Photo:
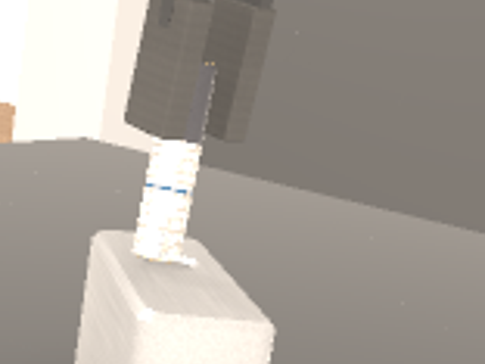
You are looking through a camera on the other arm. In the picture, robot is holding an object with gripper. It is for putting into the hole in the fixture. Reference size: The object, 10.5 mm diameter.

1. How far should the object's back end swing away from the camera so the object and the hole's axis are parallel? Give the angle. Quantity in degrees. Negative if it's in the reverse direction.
-11
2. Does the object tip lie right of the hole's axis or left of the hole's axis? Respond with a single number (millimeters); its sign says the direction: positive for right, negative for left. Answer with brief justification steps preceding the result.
Bottom at [155, 259], hole at [168, 260]
Gap along the axis ≈ 2.0 mm
Pushed straight in, it lands at [154, 267]
Its miss has a component of 12.8 px left
Scale that way ≈ 4.44 px/mm
Offset = 12.8 / 4.44 = 2.9 mm
Final answer: -2.9
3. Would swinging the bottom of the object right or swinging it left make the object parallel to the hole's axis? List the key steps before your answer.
Bottom at [155, 259]
20 mm back along its center line: [172, 170]
If it were straight, that would be at [168, 170]
The difference has a component of 3.8 px right
At about 4.57 px/mm, that's 3.8 / 4.57 = 0.8 mm
Its back end leans asin(0.8 / 20) = 2° that way, so its bottom points left
Final answer: Right
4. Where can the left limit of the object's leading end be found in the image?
[133, 254]
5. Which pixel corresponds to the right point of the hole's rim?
[194, 264]
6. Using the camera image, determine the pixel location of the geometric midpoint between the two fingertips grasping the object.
[184, 131]
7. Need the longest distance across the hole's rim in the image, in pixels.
52 px
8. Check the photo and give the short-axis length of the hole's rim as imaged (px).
12 px
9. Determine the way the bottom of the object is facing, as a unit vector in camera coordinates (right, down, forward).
[-0.19, 0.98, 0.06]
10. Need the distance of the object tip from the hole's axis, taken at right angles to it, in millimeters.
9.5 mm
